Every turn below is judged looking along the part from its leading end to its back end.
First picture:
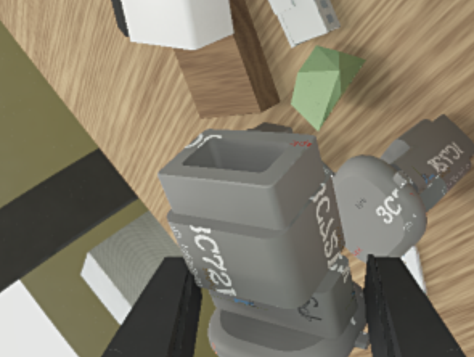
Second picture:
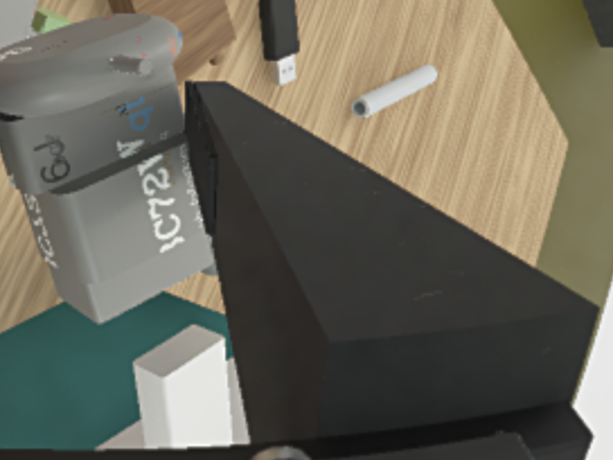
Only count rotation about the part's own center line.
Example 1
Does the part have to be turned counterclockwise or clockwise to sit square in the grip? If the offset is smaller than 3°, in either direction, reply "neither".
Counterclockwise
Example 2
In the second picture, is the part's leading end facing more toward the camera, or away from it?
Away
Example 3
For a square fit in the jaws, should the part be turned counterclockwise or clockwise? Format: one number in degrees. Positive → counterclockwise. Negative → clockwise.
30
